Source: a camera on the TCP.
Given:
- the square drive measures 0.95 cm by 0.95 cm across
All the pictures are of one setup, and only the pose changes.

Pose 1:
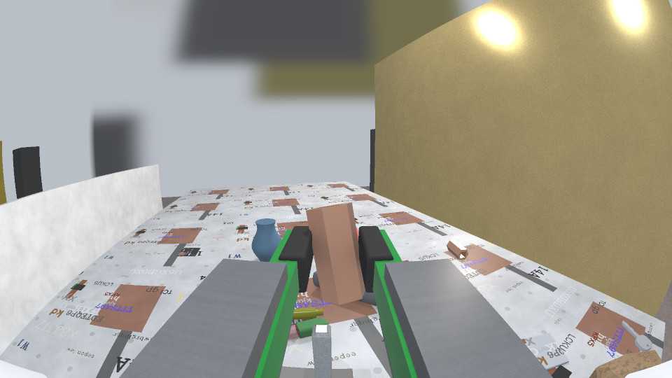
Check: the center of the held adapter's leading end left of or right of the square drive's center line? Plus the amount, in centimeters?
1.1 cm right
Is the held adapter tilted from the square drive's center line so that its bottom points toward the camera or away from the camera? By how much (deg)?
12° toward
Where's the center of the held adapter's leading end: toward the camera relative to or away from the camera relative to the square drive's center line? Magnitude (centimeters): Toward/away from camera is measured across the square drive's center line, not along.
0.4 cm toward
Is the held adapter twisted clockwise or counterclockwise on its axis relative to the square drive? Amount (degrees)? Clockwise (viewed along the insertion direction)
14° clockwise
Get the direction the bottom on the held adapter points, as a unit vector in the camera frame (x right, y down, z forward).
[0.16, 0.99, -0.03]
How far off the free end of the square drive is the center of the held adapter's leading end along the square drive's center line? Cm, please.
2.4 cm

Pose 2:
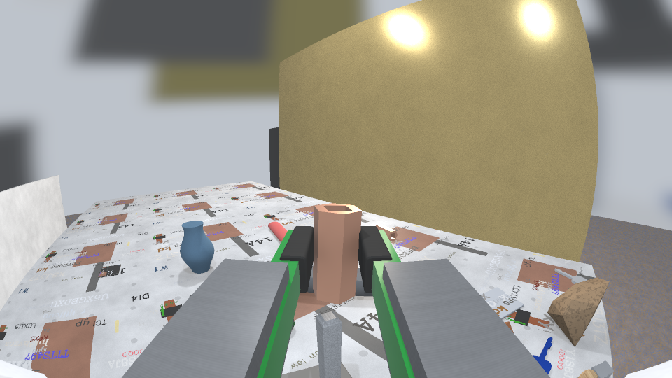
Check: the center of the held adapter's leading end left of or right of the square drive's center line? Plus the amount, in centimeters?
0.2 cm right
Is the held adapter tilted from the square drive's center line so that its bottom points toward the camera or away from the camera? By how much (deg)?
2° toward
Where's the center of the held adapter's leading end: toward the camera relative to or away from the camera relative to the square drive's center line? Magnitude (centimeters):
0.6 cm away
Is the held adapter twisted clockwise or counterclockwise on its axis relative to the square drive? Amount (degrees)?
10° clockwise
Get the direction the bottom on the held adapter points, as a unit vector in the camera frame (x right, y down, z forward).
[-0.05, 0.99, 0.14]
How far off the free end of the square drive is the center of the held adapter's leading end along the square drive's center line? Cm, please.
0.9 cm

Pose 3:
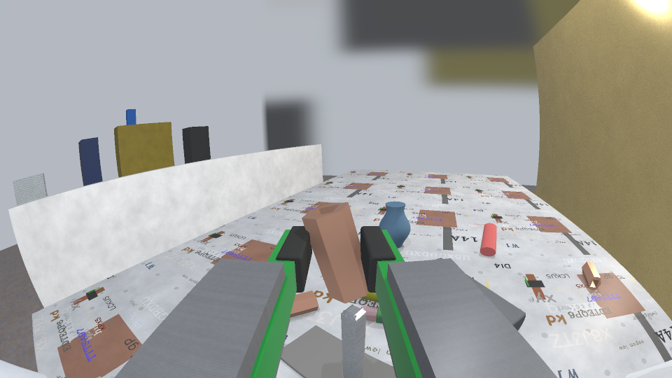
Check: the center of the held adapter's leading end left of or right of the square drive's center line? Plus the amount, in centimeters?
0.1 cm left
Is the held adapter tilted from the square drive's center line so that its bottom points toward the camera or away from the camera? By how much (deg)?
2° toward
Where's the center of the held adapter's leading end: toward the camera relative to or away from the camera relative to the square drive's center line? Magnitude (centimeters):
0.1 cm toward
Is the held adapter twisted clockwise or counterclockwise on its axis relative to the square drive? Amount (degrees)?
23° counterclockwise
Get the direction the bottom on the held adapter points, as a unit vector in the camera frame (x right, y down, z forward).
[0.28, 0.94, 0.17]
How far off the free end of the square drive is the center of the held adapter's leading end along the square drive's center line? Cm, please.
1.4 cm
